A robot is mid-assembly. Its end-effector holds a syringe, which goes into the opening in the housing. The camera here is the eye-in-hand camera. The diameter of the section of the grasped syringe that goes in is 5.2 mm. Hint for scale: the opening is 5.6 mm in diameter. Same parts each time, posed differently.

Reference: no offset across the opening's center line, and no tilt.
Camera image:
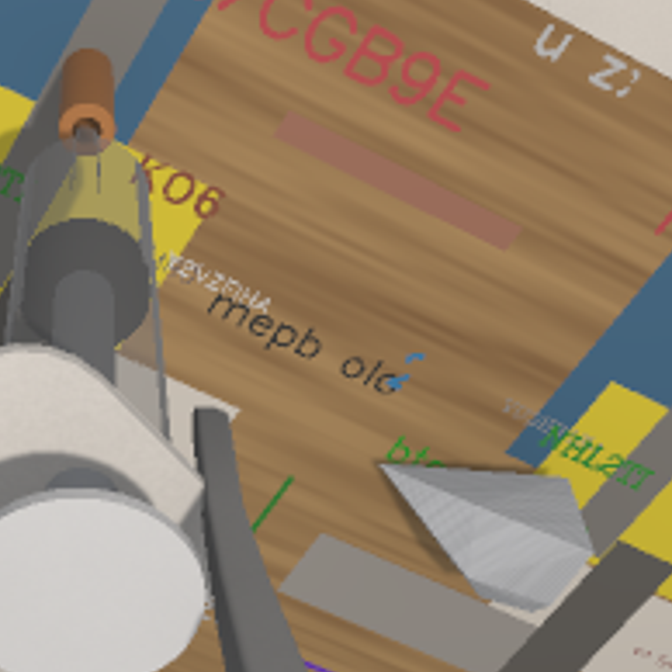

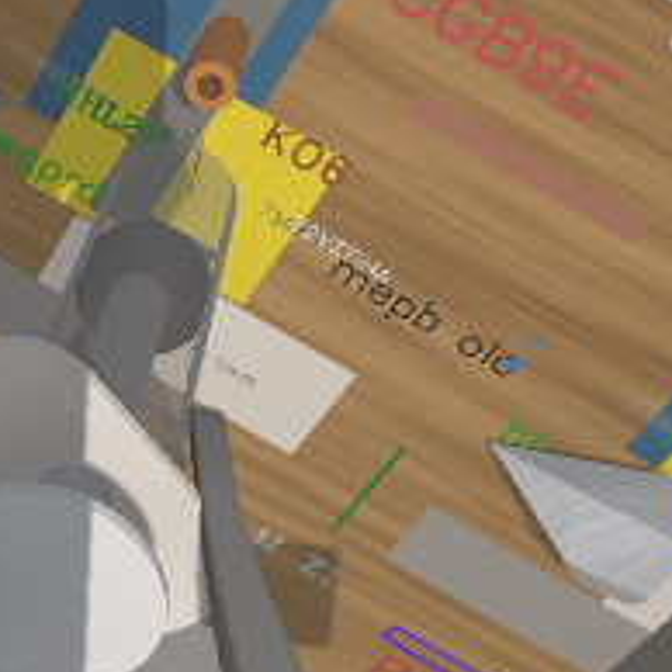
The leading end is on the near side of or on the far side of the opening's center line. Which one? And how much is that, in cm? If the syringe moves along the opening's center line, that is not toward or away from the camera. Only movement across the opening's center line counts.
0.0 cm

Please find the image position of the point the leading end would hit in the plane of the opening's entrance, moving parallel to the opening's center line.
x=210, y=87

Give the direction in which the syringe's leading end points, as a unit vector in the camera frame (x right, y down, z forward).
[0.22, -0.41, 0.89]

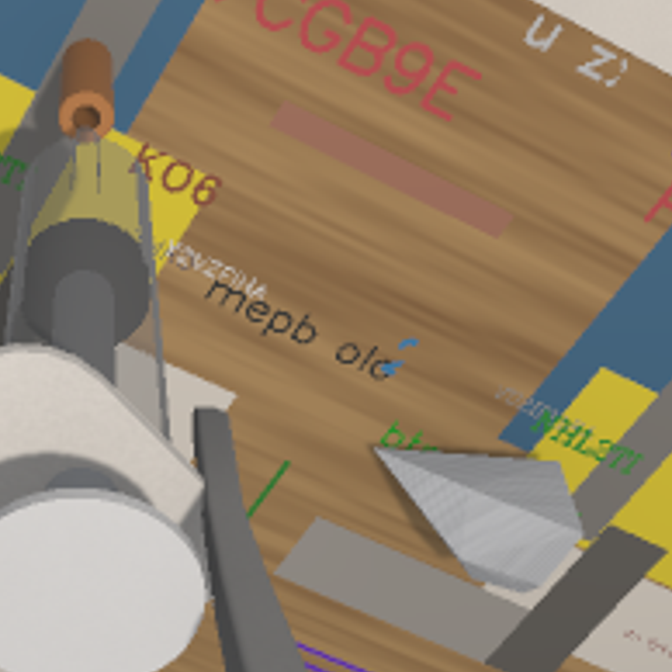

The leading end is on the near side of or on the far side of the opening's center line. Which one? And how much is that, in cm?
0.0 cm

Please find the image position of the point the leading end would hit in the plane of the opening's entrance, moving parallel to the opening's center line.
x=86, y=118

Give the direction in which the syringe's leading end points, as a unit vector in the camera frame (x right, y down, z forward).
[0.02, -0.42, 0.91]
